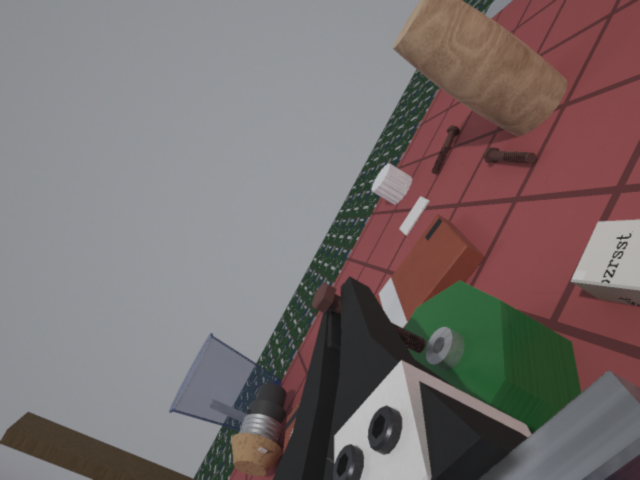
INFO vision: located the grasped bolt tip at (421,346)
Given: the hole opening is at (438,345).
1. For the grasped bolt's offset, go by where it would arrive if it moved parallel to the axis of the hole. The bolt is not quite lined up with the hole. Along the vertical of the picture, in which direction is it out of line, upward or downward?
Downward

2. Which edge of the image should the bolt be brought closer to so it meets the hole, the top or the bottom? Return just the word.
top

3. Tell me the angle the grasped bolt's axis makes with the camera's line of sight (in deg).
58

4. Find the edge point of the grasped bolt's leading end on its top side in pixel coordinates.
(424,339)

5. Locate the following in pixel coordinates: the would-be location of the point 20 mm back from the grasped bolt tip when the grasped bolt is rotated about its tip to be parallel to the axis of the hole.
(367,317)

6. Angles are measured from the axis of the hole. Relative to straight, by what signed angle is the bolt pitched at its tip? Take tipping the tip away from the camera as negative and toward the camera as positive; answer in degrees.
-2°

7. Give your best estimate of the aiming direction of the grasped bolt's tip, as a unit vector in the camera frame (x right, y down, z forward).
[0.86, 0.46, 0.22]

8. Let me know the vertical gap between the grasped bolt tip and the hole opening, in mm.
1

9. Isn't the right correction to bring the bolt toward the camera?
Yes

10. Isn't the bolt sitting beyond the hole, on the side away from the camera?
Yes

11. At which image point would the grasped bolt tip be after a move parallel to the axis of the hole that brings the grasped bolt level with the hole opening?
(424,347)

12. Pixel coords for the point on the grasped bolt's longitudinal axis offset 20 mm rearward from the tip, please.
(367,319)
